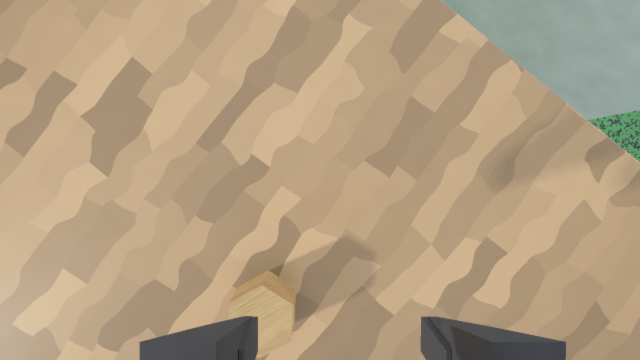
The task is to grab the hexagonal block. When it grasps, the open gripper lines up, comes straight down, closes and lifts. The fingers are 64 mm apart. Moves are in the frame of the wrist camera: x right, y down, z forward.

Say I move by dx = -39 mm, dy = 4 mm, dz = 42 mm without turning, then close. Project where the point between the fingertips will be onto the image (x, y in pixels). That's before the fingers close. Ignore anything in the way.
[257, 306]

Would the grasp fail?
Yes.
